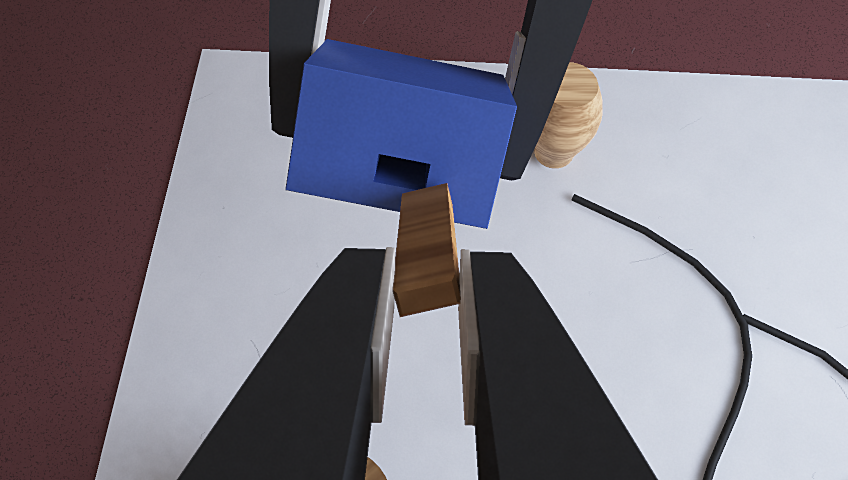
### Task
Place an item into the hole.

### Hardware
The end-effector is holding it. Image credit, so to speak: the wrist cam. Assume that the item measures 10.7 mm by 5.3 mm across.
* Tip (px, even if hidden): (427, 198)
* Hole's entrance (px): (401, 172)
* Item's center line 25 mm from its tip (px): (427, 231)
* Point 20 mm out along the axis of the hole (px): (398, 199)
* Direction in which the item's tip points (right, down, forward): [0.00, -0.31, 0.95]
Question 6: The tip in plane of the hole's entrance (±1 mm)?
Yes
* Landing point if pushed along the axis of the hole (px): (427, 197)
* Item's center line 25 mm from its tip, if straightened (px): (425, 236)
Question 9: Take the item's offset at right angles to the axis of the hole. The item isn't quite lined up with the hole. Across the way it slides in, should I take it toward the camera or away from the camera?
toward
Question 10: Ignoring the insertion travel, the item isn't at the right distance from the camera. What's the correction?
Bring it closer to the camera.
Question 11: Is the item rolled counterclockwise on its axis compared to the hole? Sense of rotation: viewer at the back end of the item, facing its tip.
Yes
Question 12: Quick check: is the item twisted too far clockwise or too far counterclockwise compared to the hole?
counterclockwise
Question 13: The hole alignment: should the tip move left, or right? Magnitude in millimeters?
6.4 mm left
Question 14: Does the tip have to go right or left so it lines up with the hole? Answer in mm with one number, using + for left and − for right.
6.4
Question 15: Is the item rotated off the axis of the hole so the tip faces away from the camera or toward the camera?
Away
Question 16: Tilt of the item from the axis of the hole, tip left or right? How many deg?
0.4 deg left
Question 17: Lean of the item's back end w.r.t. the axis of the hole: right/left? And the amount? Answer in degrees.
0.4 deg right
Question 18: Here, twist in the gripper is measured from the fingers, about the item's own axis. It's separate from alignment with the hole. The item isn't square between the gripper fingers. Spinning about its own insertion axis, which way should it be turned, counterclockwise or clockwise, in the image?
clockwise
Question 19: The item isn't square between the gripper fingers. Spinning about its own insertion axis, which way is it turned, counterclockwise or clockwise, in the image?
counterclockwise
